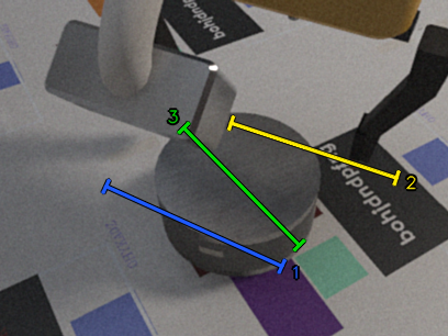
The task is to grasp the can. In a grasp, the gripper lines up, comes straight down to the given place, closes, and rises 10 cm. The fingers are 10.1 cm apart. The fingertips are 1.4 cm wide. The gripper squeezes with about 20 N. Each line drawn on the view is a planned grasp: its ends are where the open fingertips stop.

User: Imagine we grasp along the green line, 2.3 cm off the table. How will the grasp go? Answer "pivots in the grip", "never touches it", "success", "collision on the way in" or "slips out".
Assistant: success
